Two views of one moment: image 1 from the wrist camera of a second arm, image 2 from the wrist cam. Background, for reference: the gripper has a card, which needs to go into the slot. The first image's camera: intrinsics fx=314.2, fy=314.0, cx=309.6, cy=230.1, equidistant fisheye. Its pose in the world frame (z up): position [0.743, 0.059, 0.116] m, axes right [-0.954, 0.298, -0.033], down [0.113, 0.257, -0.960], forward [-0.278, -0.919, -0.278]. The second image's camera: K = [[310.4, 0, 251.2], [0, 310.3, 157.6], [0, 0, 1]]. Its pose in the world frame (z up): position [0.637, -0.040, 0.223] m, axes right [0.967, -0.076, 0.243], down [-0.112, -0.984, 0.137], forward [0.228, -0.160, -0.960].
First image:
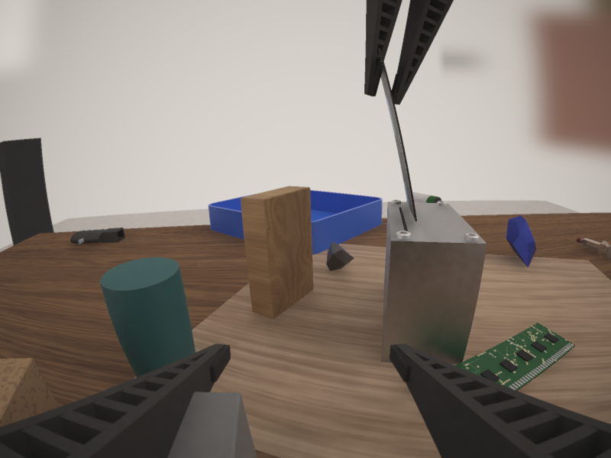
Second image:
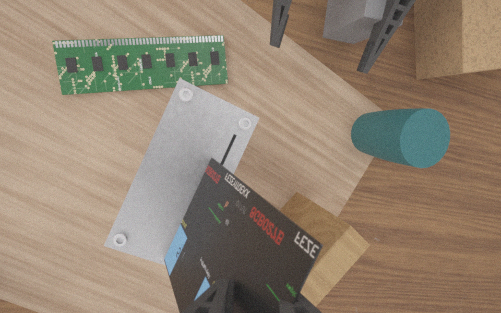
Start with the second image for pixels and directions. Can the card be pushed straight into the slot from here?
Not yet. Swing the card's rear end 8° left and 8° toward the camera, pivoting on its tip. Shift the card 13.7 mm right and 6.8 mm toward the camera. Then guide it straight in.
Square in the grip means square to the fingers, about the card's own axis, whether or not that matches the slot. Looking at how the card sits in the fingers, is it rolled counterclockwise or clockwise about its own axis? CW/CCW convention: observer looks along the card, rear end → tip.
Clockwise
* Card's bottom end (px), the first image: (411, 210)
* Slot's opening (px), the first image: (402, 217)
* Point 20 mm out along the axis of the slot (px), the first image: (404, 180)
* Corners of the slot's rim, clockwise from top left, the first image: (398, 207), (401, 207), (408, 232), (404, 232)
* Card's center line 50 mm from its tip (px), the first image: (394, 123)
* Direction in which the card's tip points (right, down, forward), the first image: [0.22, 0.95, 0.21]
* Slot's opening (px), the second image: (211, 186)
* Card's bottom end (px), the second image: (188, 208)
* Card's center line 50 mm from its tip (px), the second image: (221, 265)
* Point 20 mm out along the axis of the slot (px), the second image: (217, 196)
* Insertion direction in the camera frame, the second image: [-0.24, -0.14, 0.96]
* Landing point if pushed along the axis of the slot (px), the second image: (188, 208)
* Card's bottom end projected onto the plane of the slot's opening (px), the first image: (411, 212)
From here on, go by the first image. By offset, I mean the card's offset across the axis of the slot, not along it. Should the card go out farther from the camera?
No
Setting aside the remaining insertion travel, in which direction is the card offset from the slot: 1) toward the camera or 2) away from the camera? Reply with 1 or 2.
2
